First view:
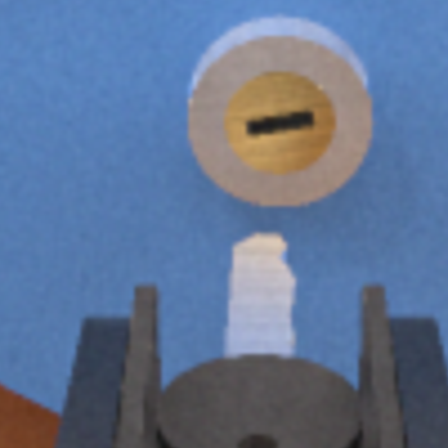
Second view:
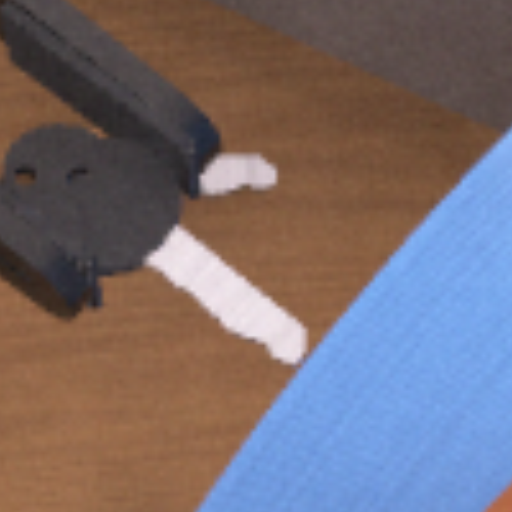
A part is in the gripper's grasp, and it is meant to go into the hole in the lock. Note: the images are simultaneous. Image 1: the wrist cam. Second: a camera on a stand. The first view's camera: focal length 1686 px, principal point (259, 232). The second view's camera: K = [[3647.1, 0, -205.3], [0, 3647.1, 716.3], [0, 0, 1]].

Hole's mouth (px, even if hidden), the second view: (352, 389)
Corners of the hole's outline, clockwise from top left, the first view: (244, 120), (312, 109), (315, 126), (248, 137)
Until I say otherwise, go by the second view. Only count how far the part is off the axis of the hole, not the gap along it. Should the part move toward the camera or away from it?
toward
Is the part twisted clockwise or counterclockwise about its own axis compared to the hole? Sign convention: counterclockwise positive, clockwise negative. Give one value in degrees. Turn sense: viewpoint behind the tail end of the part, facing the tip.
-10
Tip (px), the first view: (267, 240)
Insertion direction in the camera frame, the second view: [0.74, 0.63, -0.24]
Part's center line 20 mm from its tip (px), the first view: (264, 324)
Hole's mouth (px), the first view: (280, 123)
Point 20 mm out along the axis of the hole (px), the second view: (250, 308)
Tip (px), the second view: (300, 360)
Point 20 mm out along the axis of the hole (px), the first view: (280, 189)
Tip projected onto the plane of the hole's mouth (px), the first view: (267, 202)
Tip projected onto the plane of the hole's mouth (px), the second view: (357, 405)
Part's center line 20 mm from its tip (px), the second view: (202, 281)
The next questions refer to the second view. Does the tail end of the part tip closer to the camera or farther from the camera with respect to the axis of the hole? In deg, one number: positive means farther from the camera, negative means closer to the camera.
2
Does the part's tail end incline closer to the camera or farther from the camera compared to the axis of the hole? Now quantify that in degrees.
2° farther
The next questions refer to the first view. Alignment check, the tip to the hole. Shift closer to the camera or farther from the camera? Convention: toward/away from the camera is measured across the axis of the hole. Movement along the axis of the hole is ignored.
Closer
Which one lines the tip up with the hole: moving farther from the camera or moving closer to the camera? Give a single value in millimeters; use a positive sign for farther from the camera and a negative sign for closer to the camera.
-11.1
